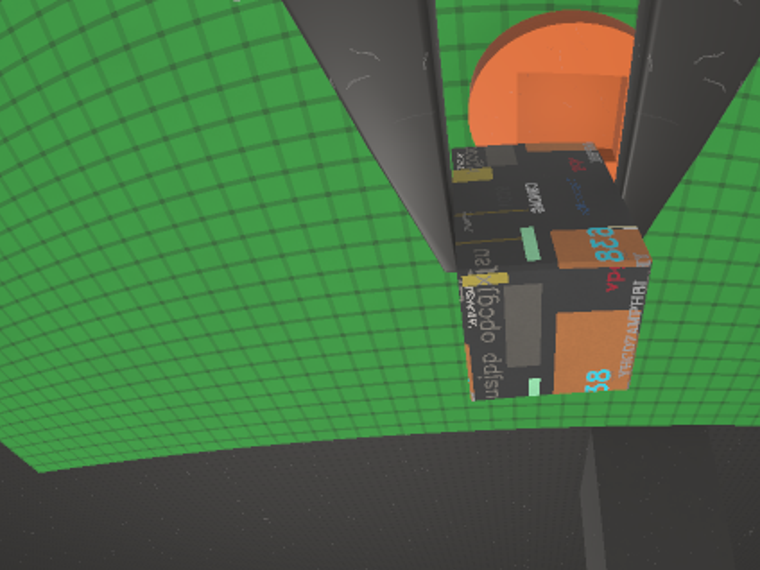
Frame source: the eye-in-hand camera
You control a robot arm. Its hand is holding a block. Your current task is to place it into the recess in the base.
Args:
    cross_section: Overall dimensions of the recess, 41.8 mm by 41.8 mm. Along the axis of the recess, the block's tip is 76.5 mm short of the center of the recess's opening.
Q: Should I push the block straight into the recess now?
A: No. Swing the block's rear end 5° left and 5° away from the camera, pivoting on its leading end. Move the block 19.5 mm right and 13.7 mm away from the camera. Then slide it straight in.
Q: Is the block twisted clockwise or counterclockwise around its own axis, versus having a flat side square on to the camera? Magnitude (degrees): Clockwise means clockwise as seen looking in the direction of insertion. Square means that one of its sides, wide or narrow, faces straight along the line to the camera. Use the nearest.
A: clockwise, 11°
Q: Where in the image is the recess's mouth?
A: (570, 118)
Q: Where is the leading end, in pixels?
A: (523, 200)
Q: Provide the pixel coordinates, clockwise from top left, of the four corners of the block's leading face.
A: (455, 149), (589, 143), (582, 247), (464, 255)
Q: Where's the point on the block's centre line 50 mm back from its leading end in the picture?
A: (546, 302)
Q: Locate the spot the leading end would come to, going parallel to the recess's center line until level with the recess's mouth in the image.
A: (515, 96)
